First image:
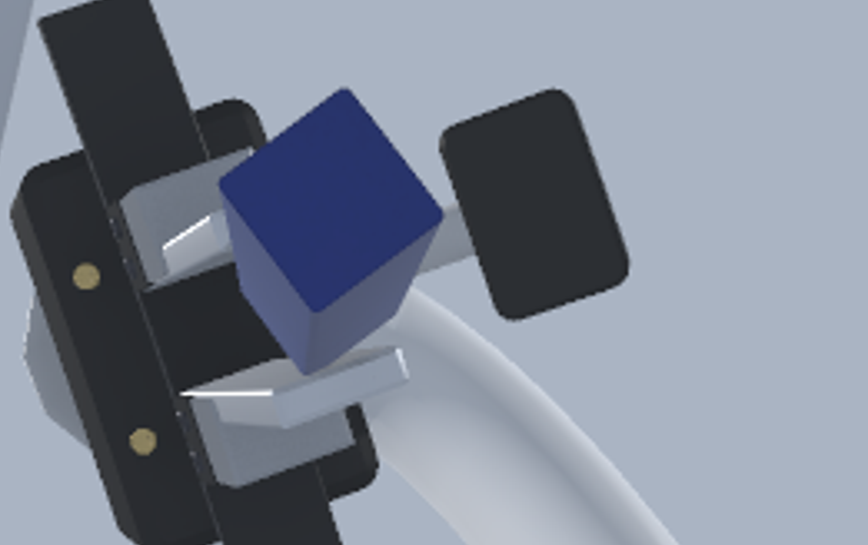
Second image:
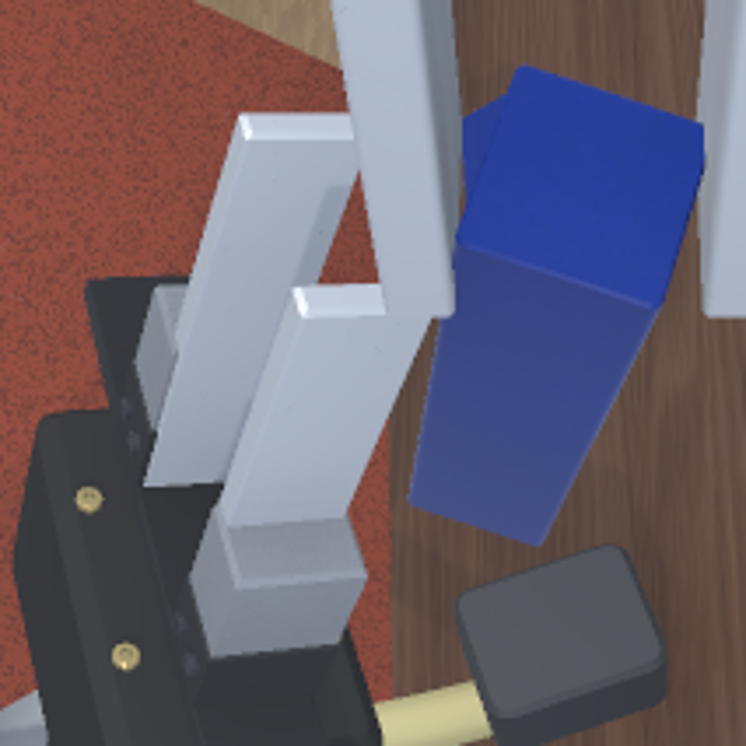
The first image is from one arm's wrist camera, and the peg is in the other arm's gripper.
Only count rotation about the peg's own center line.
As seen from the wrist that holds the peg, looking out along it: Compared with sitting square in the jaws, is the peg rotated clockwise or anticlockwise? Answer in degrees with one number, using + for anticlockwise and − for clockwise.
-17
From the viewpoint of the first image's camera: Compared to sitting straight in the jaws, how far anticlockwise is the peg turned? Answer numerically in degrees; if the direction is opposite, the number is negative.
17
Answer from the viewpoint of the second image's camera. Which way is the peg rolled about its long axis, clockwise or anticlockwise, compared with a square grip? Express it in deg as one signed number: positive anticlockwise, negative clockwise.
-17
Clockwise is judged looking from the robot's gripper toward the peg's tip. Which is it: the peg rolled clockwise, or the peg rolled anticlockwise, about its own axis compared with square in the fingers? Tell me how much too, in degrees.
17 degrees clockwise
